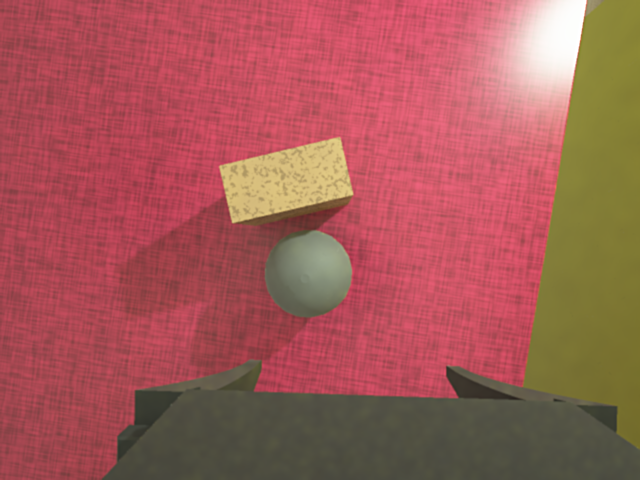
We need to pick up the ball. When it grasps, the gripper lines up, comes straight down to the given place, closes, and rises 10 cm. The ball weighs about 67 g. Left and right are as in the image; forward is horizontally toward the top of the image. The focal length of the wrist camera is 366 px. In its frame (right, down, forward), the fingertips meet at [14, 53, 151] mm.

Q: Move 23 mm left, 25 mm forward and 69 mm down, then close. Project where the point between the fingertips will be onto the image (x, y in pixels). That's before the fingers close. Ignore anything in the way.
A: [308, 284]

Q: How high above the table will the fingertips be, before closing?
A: 62 mm

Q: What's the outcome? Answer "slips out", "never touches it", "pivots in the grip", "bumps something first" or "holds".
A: never touches it

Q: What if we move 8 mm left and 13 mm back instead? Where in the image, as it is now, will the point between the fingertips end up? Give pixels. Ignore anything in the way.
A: [333, 398]

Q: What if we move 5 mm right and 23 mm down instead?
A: [361, 350]
